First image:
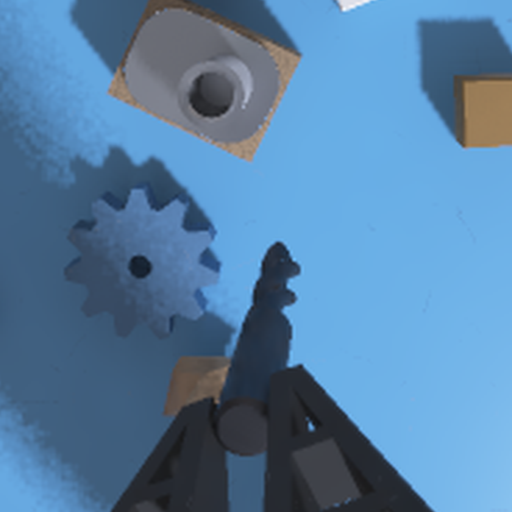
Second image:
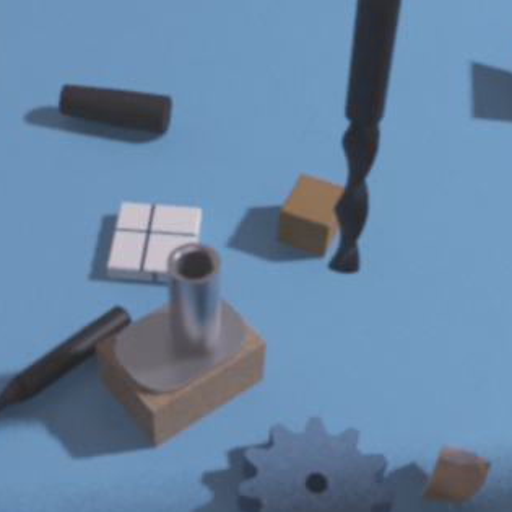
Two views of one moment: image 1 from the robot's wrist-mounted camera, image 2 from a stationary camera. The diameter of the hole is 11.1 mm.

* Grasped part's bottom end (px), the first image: [282, 259]
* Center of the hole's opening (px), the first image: [210, 95]
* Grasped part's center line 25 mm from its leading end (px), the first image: [276, 286]
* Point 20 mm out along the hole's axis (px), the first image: [201, 104]
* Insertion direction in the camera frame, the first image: [0.06, -0.11, 0.99]
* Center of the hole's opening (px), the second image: [194, 262]
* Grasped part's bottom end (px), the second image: [343, 268]
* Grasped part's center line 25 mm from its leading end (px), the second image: [351, 207]
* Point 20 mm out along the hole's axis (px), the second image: [193, 214]
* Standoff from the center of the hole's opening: 1.2 mm
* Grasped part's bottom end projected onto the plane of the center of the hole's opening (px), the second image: [342, 270]
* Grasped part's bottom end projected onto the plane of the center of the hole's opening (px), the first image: [283, 258]

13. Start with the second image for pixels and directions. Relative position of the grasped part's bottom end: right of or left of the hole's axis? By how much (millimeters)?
Right, 43.6 mm

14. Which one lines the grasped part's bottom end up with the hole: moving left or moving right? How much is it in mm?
Left, 43.6 mm

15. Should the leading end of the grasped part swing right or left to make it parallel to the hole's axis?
Left

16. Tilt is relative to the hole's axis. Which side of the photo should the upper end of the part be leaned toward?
The right.
